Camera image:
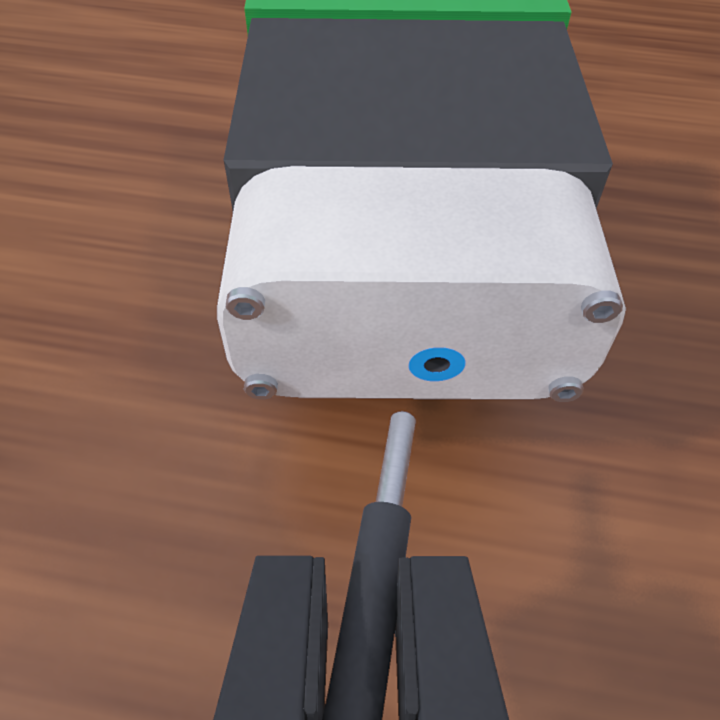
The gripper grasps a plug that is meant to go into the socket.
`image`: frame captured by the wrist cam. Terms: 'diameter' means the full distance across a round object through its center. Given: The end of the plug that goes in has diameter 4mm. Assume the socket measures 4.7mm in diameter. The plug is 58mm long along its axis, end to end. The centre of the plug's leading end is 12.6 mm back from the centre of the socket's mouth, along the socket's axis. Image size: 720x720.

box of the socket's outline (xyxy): [423, 356, 450, 372]
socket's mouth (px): [436, 364]
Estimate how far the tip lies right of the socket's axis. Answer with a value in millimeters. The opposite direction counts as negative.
-6.1
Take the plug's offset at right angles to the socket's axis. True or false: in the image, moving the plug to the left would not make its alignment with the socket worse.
False
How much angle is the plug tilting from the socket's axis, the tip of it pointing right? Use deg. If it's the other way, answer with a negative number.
9
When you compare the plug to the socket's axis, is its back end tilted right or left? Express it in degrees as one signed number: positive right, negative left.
-9
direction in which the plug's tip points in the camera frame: [0.18, -0.74, 0.65]
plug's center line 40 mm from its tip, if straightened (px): [414, 682]
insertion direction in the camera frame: [0.00, -0.80, 0.60]
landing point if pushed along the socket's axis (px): [401, 355]
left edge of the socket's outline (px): [423, 365]
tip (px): [403, 417]
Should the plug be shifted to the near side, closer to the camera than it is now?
No
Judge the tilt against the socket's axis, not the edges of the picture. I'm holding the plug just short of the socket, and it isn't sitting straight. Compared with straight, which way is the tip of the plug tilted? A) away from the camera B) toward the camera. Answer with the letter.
A
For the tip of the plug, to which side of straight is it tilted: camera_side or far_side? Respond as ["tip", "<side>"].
["tip", "far_side"]
